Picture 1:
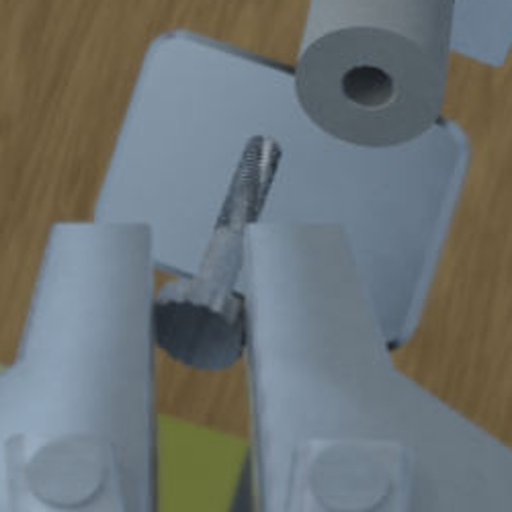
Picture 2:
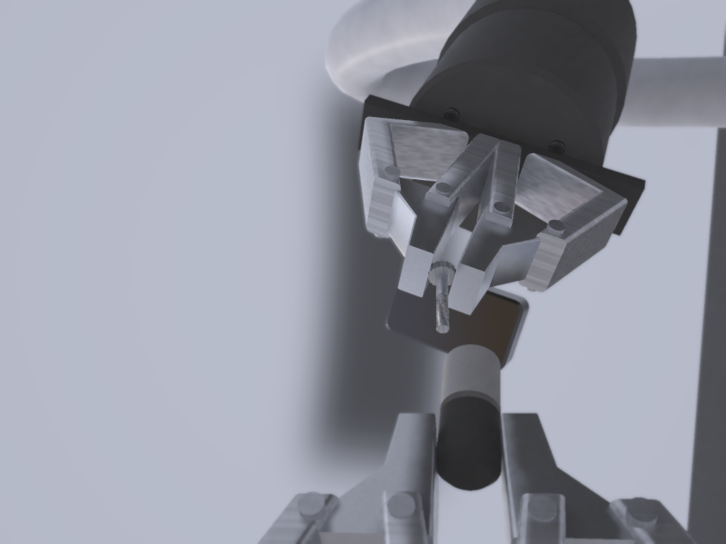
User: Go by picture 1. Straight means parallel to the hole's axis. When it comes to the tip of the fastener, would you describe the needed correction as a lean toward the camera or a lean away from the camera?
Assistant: Away

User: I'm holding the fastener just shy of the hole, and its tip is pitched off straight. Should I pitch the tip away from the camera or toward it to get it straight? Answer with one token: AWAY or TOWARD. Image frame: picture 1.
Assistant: AWAY

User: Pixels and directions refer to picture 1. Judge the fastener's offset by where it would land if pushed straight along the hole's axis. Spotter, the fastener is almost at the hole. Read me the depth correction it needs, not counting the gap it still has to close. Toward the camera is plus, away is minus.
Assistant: +1 mm

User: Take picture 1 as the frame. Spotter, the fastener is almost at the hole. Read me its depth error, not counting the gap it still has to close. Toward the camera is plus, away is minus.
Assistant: -1 mm

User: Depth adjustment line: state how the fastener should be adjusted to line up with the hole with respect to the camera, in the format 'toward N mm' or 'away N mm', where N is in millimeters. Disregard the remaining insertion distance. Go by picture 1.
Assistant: toward 1 mm

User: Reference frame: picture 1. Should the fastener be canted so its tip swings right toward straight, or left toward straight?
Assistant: Left

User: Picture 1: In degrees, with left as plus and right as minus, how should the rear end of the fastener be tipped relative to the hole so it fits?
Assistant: -4.7°

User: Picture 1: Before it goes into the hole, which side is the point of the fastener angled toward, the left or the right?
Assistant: It's angled toward the right.

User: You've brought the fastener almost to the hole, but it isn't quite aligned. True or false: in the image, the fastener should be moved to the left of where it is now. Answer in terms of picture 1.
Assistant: False

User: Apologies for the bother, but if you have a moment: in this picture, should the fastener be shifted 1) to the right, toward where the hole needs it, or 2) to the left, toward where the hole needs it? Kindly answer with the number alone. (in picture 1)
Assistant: 1

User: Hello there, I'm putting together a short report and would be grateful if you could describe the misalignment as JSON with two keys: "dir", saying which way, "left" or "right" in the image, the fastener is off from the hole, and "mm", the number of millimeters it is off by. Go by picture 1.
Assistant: {"dir": "left", "mm": 7}
